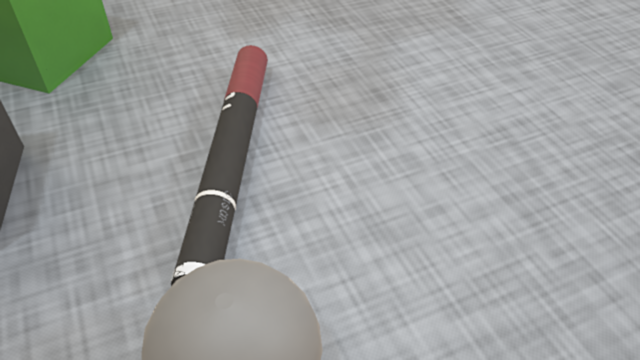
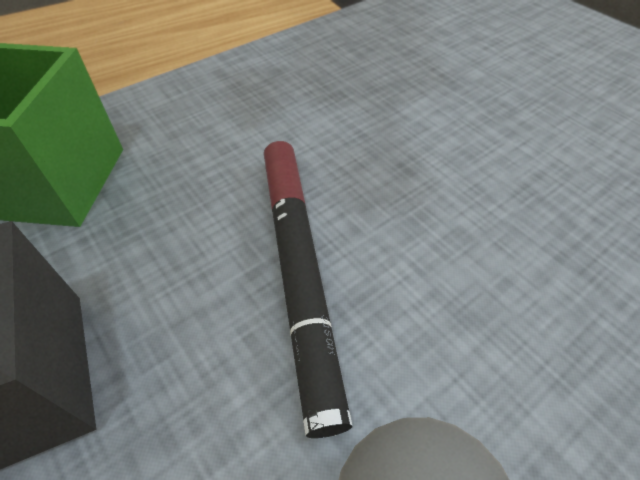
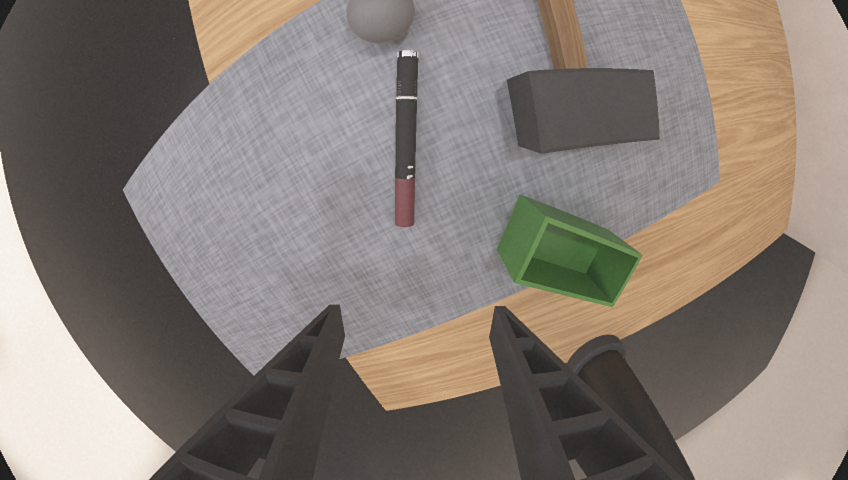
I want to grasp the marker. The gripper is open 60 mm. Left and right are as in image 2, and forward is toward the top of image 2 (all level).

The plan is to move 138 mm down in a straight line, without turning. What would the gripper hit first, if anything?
Nothing
